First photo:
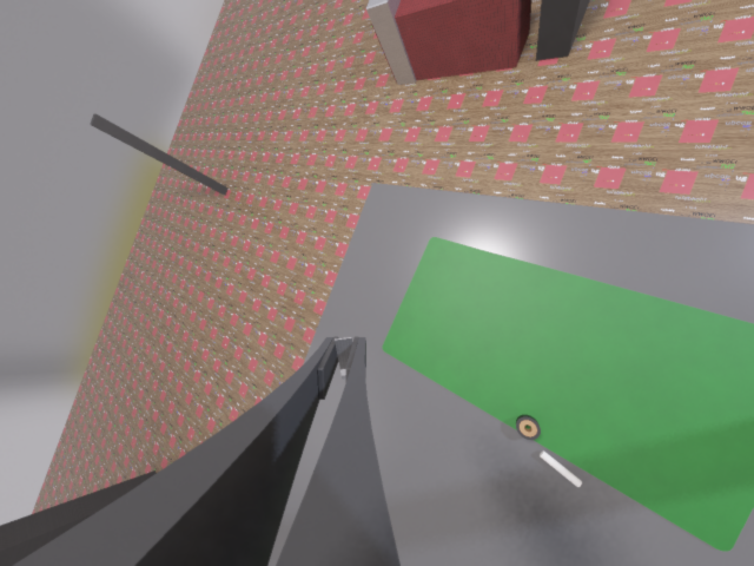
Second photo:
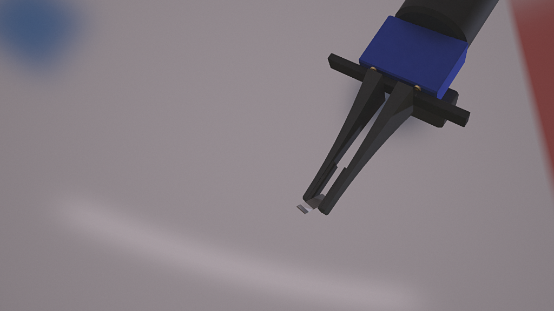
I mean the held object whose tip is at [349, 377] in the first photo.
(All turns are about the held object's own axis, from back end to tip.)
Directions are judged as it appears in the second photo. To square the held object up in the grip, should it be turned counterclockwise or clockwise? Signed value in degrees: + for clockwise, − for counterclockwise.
-9
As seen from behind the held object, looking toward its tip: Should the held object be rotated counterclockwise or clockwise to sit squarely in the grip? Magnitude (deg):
9° clockwise
